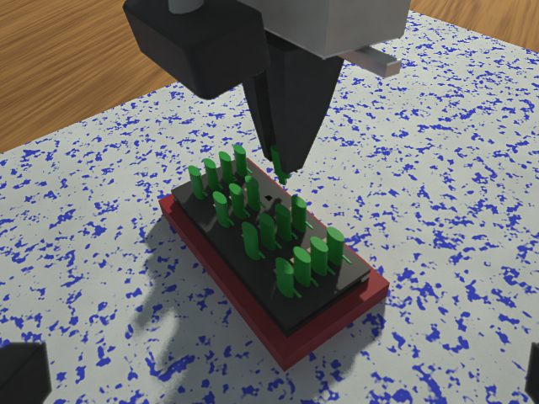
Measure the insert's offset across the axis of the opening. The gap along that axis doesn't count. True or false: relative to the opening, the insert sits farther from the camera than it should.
True
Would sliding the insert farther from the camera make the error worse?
Yes
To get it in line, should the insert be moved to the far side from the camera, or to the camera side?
To the camera side, 6.9 mm.
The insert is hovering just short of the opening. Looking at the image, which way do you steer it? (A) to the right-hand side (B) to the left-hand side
B
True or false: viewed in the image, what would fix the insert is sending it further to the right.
False
